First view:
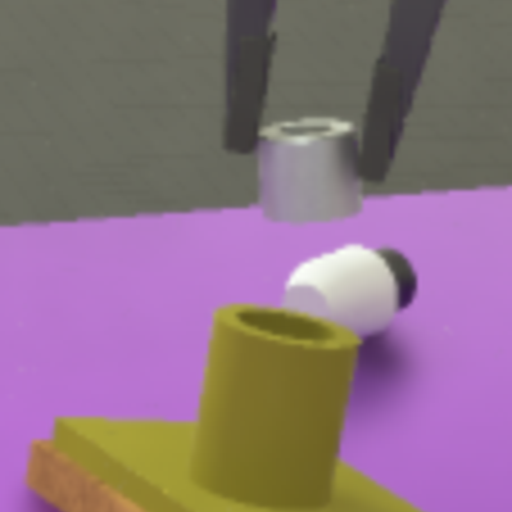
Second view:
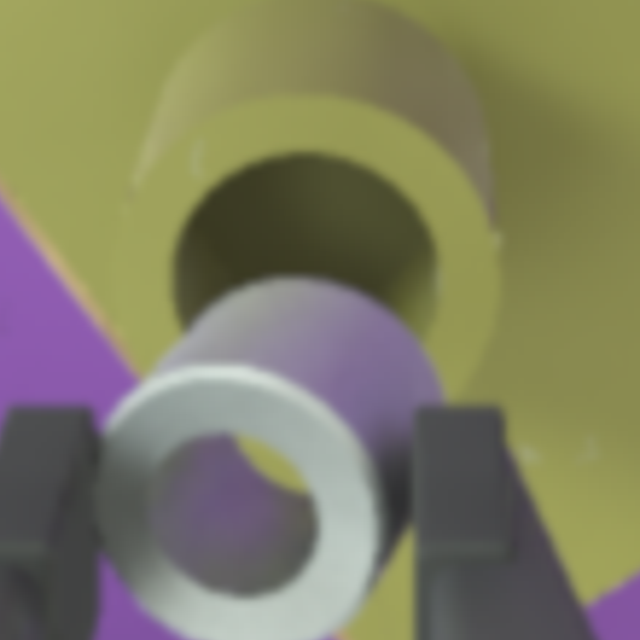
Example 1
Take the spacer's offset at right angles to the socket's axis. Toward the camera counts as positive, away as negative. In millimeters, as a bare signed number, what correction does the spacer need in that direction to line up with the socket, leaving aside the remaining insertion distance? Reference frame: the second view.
1.2
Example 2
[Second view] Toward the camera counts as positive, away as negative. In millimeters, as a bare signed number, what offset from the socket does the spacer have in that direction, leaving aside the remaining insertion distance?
-1.2
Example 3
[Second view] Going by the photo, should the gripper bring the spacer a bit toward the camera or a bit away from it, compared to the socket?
A bit toward the camera, 1.2 mm.
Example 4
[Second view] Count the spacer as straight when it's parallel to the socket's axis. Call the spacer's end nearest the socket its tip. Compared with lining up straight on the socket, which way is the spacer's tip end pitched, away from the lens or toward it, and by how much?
Toward the lens, 3°
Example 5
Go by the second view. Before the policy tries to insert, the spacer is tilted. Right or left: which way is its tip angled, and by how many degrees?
Right, 15 degrees
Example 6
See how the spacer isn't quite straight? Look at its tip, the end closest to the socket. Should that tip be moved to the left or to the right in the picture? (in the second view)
Left
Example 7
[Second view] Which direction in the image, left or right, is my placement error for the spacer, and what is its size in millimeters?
Right, 1.1 mm
